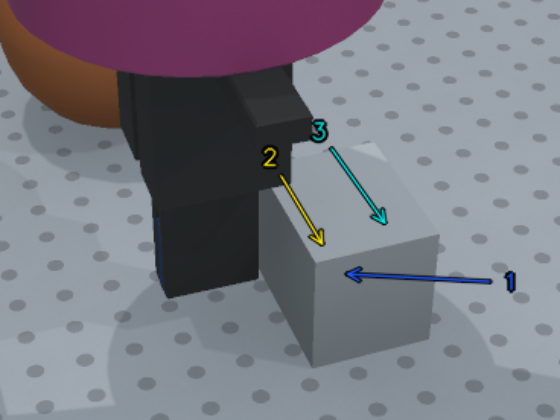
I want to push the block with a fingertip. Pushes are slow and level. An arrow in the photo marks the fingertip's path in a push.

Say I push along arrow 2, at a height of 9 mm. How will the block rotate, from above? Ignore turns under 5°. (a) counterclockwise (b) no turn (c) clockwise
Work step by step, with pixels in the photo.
The push goes from [280, 175] to [322, 243].
In the photo, it goes mostly down.
The center of mass is at [343, 252]. Projected to the push's height, it's at [342, 276].
The push's line passes through the center of mass.
Pushing down, through the center of mass, slides it with almost no turn.
Answer: b
